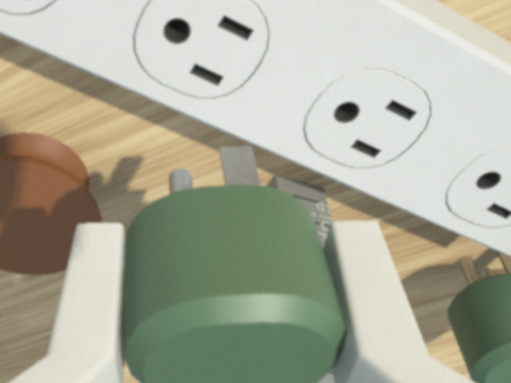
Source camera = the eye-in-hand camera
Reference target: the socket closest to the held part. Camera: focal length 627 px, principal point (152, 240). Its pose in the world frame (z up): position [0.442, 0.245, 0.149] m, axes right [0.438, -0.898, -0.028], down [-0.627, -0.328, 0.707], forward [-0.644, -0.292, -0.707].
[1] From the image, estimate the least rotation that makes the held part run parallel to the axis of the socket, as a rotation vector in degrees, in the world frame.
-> [-4, 0, 0]

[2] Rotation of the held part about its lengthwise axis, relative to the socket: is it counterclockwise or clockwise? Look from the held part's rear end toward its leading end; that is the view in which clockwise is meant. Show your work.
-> Across its leading end, its midline runs from (168, 176) to (248, 172)
Matched to the socket, that would run from (173, 161) to (242, 186)
So it's rolled about 28° counterclockwise
Final answer: Counterclockwise

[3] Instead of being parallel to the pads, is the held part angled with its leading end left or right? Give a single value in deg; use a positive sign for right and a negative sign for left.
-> -3

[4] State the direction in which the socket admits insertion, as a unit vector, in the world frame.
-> [0.00, 0.00, -1.00]

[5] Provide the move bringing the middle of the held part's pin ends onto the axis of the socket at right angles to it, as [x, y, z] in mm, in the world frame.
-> [12.1, 7.7, 0.0]

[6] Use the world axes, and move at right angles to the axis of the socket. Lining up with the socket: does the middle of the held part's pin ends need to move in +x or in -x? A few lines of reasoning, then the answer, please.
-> Move right ≈ -0.1 mm, along [0.53, -0.85, 0.00]
Move away from the camera ≈ -14.4 mm, along [-0.85, -0.53, 0.00]
x: -0.1 × 0.53 + -14.4 × -0.85 = 12.2 mm
Final answer: +x

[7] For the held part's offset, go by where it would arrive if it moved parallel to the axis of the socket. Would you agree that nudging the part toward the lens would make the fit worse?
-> No

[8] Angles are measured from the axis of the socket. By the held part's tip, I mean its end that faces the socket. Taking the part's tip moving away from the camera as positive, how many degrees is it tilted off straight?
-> -2°

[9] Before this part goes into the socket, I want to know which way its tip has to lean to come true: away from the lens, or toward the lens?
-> Away from the lens

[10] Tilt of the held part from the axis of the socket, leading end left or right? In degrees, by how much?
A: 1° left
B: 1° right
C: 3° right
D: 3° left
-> D
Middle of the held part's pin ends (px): (208, 174)
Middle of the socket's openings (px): (200, 42)
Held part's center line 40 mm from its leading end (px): (232, 336)
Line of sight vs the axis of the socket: 28°
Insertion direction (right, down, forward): [0.03, -0.71, 0.71]
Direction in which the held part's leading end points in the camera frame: [-0.04, -0.73, 0.69]
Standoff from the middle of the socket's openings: 28.2 mm
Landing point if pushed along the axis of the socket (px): (204, 98)
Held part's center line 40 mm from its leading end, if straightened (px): (217, 332)
